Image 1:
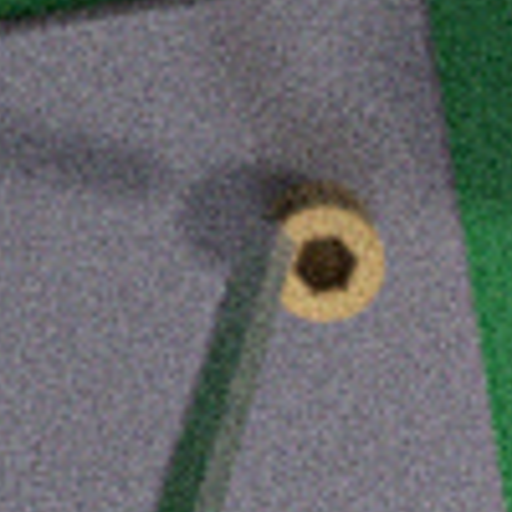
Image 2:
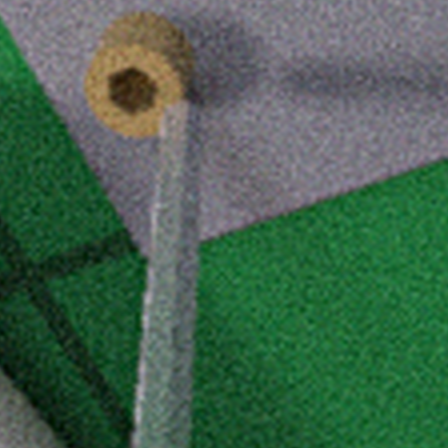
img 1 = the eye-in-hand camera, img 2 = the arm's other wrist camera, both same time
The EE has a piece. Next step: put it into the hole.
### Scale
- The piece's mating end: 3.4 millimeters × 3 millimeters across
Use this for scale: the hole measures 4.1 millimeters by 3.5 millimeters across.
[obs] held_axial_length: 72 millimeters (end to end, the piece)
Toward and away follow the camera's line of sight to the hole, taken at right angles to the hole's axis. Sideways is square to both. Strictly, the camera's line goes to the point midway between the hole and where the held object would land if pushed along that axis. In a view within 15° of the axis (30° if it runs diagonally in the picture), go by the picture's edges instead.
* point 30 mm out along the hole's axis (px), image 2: (36, 330)
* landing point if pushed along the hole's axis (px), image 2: (187, 108)
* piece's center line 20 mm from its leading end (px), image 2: (173, 261)
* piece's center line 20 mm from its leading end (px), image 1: (227, 374)
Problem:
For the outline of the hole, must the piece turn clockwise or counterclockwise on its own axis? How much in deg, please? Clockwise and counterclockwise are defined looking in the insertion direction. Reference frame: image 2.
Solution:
9° counterclockwise
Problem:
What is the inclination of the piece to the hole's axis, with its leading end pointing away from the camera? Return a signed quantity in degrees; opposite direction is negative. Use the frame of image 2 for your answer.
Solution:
6
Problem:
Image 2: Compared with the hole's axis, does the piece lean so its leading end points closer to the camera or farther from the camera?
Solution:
farther
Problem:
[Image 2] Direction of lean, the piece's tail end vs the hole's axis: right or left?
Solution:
right
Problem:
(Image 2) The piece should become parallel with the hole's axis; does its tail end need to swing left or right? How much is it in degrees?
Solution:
7° left
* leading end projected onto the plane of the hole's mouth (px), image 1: (266, 233)
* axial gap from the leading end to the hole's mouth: 2 mm
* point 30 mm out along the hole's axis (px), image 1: (371, 470)
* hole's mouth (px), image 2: (133, 92)
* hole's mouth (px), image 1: (325, 265)
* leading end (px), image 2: (183, 120)
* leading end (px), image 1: (268, 243)
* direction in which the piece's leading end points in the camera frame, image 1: [0.00, -0.53, 0.85]
